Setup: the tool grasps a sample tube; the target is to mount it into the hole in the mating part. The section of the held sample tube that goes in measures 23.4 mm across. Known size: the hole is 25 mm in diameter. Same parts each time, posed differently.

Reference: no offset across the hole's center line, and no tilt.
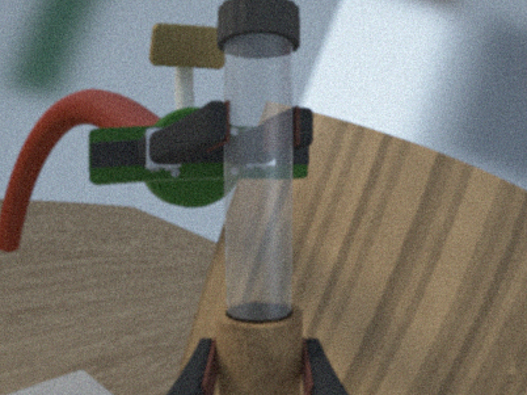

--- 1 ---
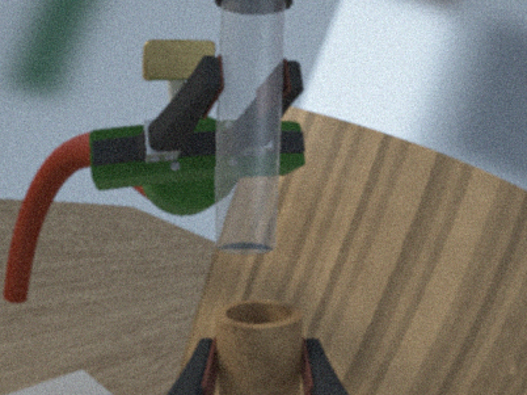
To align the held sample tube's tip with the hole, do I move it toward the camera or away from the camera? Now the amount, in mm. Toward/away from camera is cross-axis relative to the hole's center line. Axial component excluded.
Toward, 14.1 mm
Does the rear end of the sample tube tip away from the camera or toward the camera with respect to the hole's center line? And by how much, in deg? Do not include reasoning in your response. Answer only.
Toward, 6°
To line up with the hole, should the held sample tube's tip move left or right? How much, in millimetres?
Right, 4.9 mm
